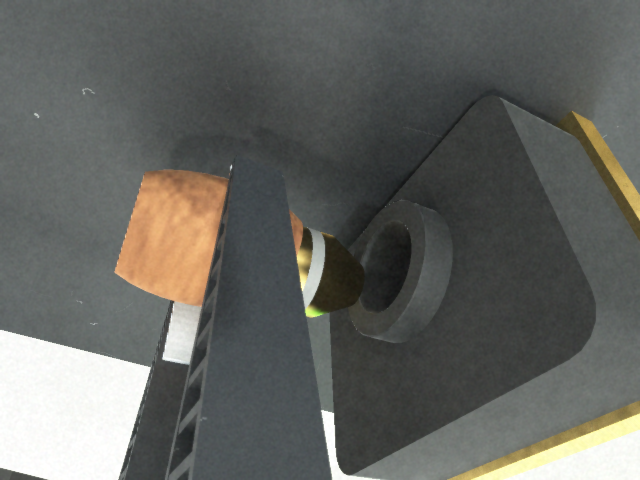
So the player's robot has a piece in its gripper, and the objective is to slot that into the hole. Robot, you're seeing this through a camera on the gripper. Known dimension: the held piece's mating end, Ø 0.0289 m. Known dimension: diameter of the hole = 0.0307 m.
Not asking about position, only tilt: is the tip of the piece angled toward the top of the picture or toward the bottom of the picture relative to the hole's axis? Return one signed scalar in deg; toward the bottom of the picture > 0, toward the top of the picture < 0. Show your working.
Tip at (353, 284)
50 mm back along its center line: (215, 247)
If it were straight, that would be at (215, 244)
The difference has a component of 2.9 px toward the bottom of the picture
At about 3.2 px/mm, that's 2.9 / 3.2 = 0.9 mm
Its tail end leans asin(0.9 / 50) = 1° that way, so its tip points toward the top of the picture
Answer: -1
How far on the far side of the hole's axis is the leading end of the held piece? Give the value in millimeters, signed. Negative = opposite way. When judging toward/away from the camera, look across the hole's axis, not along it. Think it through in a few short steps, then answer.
Tip at (353, 284), hole at (381, 266)
Gap along the axis ≈ 0.3 mm
Pushed straight in, it lands at (353, 285)
Its miss has a component of 21.5 px to the far side
Scale that way ≈ 1.4 px/mm
Offset = 21.5 / 1.4 = 15.4 mm
Answer: 15.4
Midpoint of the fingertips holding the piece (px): (225, 226)
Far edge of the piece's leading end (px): (344, 281)
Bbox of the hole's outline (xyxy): [357, 221, 410, 312]
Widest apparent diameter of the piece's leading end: 44 px
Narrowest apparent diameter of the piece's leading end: 20 px
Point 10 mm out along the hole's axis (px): (355, 258)
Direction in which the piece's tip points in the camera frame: [0.89, 0.27, 0.37]
